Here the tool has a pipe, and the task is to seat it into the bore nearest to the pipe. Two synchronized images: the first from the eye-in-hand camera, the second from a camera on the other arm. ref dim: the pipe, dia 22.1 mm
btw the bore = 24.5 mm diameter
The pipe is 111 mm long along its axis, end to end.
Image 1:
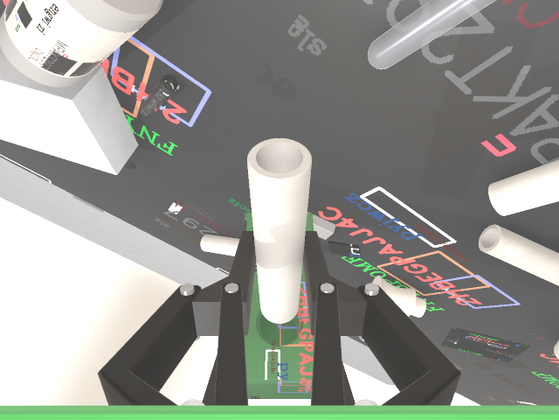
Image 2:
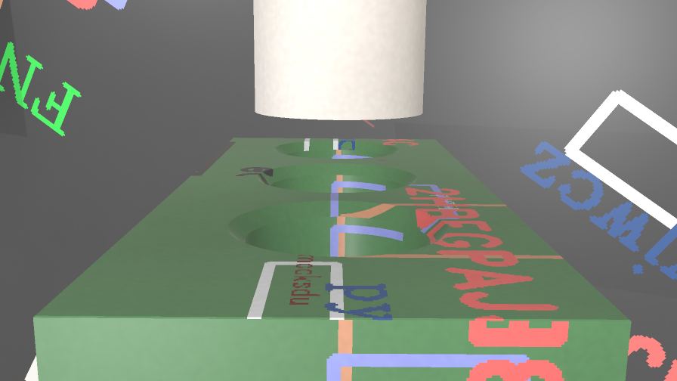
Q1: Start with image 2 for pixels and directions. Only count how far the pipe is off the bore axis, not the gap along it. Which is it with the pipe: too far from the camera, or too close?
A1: Too far from the camera, 4.1 mm.
